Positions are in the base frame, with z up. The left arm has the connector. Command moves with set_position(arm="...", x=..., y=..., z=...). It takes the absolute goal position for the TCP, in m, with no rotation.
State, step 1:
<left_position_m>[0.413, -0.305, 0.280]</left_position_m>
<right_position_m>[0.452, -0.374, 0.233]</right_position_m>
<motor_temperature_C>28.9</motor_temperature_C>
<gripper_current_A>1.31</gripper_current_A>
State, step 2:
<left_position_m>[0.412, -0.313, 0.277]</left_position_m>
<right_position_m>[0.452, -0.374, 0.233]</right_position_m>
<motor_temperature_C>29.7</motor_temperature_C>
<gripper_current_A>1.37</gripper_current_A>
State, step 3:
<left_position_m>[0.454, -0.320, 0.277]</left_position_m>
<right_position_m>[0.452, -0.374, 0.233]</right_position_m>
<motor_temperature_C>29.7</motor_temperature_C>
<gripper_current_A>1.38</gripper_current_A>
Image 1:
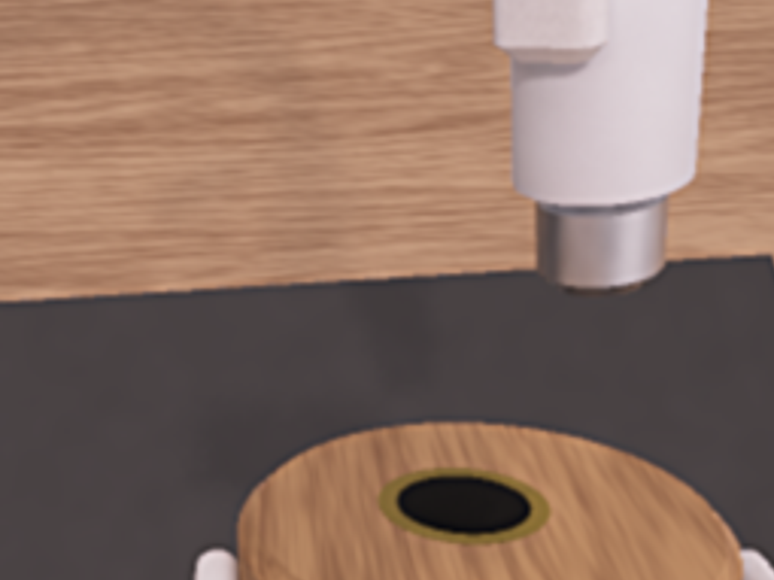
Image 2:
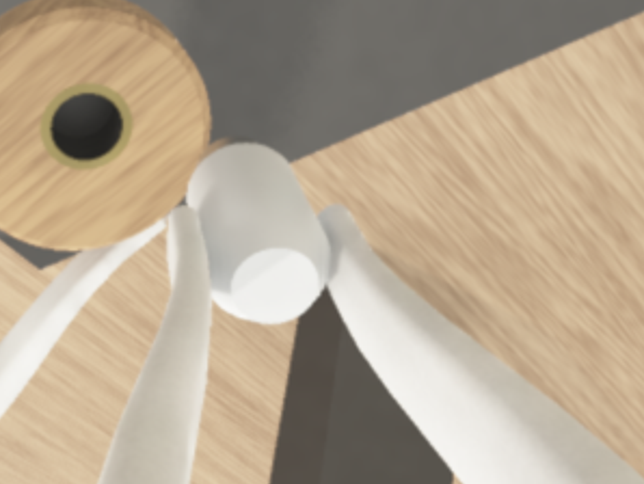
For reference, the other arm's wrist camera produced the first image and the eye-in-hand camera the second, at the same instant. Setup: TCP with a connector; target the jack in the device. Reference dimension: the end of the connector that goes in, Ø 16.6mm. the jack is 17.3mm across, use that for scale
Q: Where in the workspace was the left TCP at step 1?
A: [0.413, -0.305, 0.280]
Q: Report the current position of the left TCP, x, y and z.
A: [0.454, -0.320, 0.277]
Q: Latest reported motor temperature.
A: 29.7 C
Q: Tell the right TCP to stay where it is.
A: set_position(arm="right", x=0.452, y=-0.374, z=0.233)
